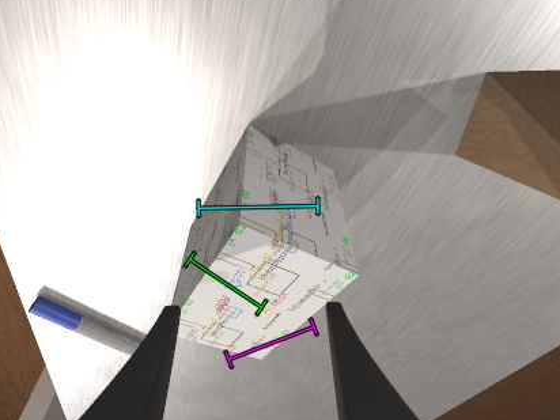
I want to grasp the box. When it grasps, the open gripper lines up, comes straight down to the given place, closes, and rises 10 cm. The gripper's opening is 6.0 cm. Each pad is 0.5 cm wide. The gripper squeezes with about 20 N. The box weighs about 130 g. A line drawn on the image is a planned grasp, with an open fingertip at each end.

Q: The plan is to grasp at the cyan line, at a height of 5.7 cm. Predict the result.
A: A finger hits the box on the way in.
